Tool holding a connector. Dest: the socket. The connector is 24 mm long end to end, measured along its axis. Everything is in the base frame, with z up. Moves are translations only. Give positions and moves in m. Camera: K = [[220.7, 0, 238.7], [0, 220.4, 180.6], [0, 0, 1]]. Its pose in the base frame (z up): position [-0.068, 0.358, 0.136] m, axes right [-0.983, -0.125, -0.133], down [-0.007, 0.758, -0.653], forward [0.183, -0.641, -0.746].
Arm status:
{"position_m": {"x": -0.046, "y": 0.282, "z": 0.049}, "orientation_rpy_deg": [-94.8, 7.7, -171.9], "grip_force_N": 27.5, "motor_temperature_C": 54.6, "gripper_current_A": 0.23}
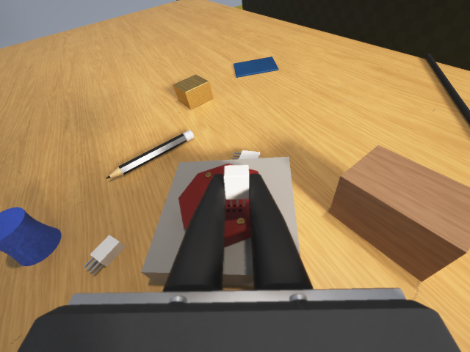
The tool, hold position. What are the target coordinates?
{"x": -0.046, "y": 0.282, "z": 0.049}
